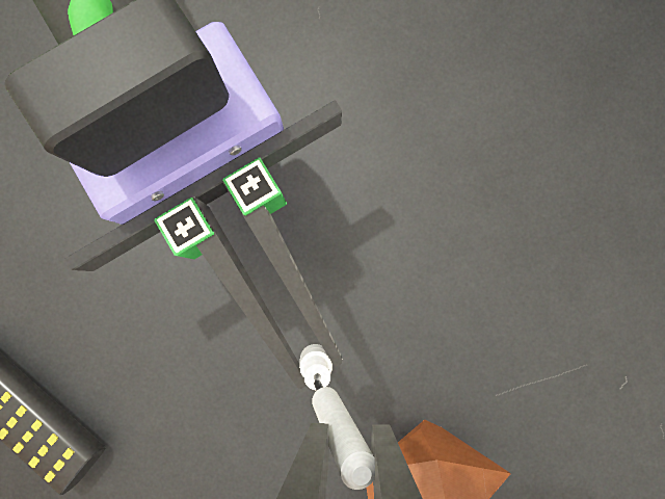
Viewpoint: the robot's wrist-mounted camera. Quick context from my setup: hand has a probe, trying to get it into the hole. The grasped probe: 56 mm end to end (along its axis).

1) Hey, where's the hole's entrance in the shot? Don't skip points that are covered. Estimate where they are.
(317, 377)
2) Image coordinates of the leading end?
(315, 379)
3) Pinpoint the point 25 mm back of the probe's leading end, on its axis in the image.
(330, 411)
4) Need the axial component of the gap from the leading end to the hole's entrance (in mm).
18.7
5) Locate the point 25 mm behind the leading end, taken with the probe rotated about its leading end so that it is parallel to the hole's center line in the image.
(319, 411)
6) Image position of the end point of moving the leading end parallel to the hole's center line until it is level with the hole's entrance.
(313, 362)
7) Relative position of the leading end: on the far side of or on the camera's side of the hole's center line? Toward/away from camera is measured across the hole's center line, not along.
Camera's side
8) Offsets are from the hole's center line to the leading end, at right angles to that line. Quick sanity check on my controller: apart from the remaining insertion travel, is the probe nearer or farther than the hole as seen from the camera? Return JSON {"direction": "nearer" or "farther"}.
{"direction": "nearer"}
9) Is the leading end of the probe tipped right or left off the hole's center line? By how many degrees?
7° left
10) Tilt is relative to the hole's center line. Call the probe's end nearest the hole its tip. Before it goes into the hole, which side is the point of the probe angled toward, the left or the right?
It's angled toward the left.
